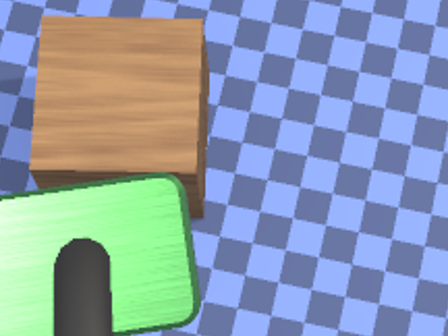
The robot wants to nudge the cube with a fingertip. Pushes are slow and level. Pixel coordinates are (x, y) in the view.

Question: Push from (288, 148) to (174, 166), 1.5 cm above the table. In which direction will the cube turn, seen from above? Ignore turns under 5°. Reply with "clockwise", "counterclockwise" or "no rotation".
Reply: clockwise
